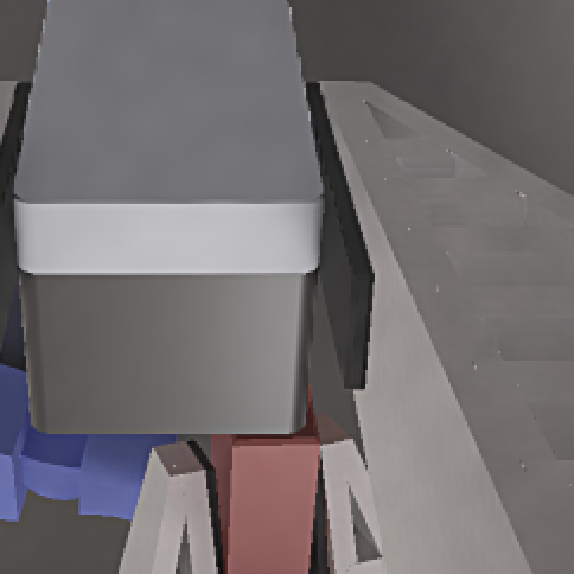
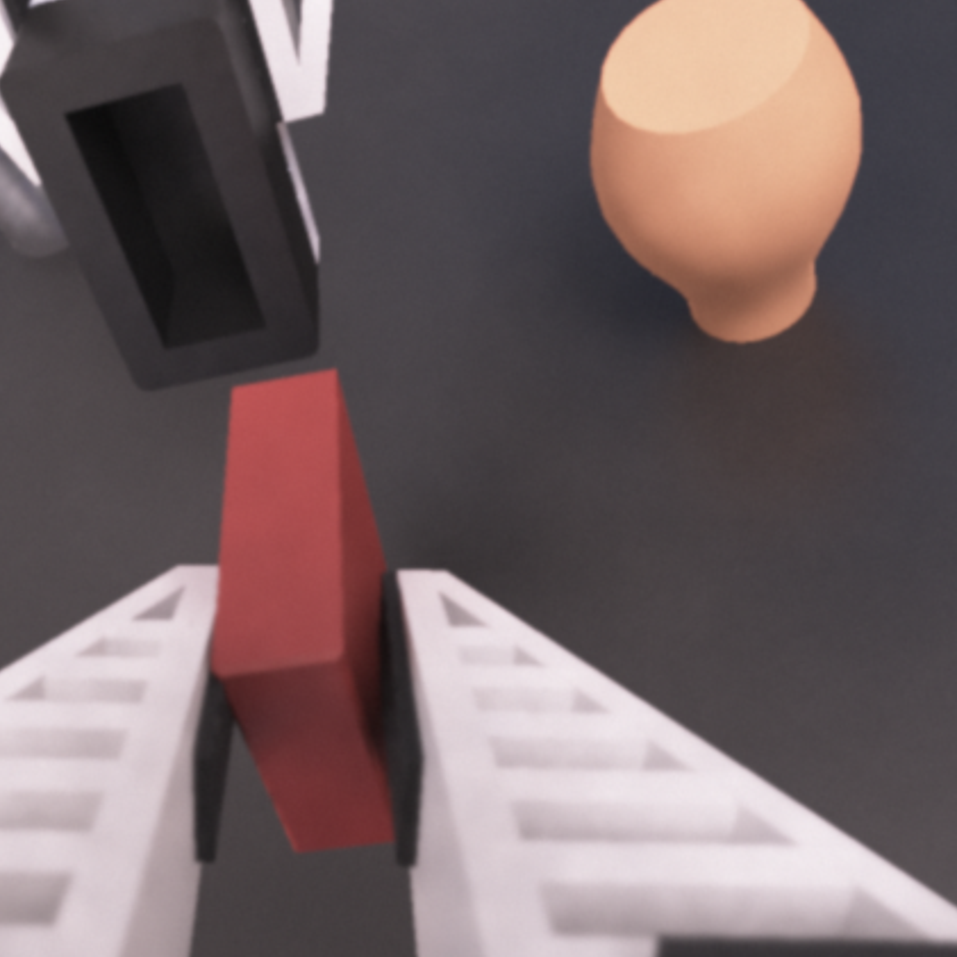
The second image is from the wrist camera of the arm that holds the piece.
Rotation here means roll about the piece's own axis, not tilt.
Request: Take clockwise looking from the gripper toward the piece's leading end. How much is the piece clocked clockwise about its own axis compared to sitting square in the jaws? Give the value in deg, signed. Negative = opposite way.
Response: -13.4
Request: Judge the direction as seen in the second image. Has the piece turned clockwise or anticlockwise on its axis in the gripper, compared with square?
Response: anticlockwise
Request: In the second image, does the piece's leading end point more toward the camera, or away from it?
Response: away
